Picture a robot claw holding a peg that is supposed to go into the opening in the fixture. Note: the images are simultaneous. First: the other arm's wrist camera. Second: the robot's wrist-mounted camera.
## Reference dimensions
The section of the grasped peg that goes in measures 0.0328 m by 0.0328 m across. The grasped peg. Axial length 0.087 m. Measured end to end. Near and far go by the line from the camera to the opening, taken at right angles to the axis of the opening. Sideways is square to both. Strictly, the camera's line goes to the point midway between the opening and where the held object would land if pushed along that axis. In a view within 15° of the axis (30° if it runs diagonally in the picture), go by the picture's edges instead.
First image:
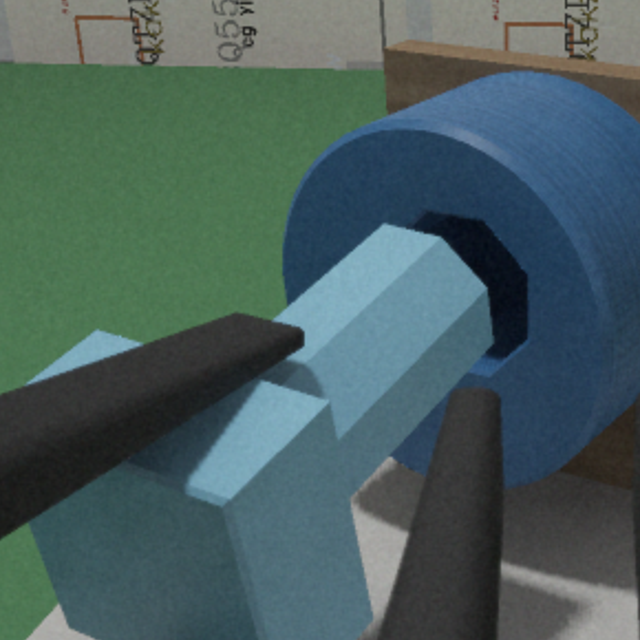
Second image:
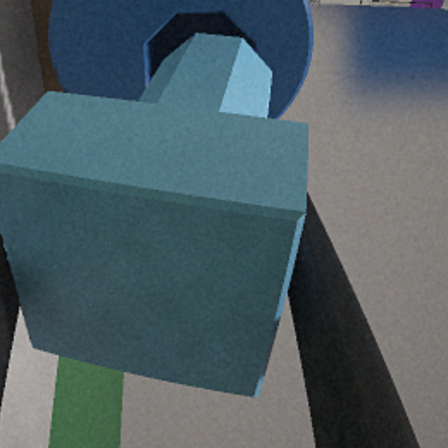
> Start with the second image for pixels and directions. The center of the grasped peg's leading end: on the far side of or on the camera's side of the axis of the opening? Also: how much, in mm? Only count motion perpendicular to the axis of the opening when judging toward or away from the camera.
far side, 1.3 mm
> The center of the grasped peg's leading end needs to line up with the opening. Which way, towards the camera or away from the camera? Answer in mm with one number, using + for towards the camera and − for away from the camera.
1.3
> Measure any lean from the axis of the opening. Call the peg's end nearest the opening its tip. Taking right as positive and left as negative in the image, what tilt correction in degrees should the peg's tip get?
-12°
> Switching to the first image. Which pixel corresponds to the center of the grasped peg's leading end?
(425, 295)
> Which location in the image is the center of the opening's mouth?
(456, 293)
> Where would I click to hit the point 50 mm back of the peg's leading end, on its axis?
(276, 438)
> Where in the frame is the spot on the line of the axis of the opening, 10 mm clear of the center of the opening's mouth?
(430, 310)
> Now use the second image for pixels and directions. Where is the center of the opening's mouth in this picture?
(200, 64)
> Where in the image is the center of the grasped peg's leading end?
(216, 84)
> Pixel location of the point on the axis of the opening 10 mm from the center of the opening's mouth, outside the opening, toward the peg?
(201, 77)
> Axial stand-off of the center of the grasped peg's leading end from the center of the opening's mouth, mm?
12.9 mm
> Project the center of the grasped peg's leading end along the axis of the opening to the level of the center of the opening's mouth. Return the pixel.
(214, 67)
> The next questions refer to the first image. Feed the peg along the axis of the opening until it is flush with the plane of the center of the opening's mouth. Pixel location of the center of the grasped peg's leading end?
(459, 274)
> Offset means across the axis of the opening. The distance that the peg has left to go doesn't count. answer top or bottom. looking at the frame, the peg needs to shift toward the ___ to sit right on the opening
bottom
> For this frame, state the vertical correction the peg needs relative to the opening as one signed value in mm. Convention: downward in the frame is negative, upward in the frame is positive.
-3.2 mm
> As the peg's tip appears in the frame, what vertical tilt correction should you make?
Tip tilted down
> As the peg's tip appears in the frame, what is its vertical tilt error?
Tip tilted up
